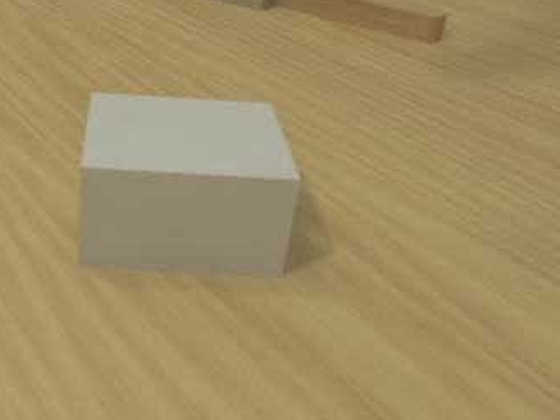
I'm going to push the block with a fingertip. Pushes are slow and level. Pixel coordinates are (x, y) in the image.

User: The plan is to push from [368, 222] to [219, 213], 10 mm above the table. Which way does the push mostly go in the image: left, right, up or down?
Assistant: left

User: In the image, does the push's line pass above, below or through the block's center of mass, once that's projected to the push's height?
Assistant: Below it

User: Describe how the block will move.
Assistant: It slides, and turns clockwise by about 15° (seen from above).
